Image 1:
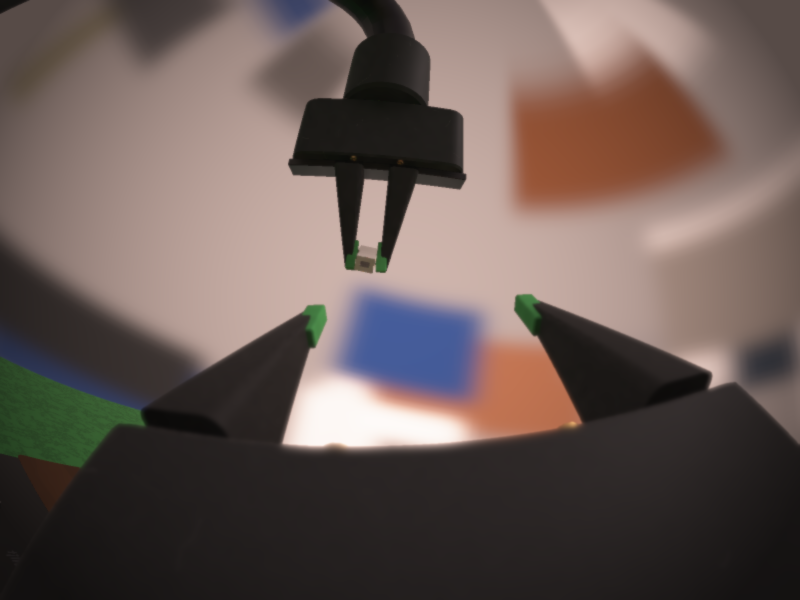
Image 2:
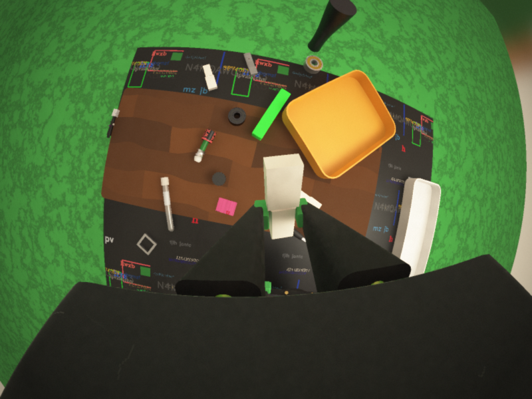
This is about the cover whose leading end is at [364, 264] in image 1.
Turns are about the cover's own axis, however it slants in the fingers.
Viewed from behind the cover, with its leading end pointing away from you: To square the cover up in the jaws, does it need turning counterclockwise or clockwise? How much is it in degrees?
7° clockwise

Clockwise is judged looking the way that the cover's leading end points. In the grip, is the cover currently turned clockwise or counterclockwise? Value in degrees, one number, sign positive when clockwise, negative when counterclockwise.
-7
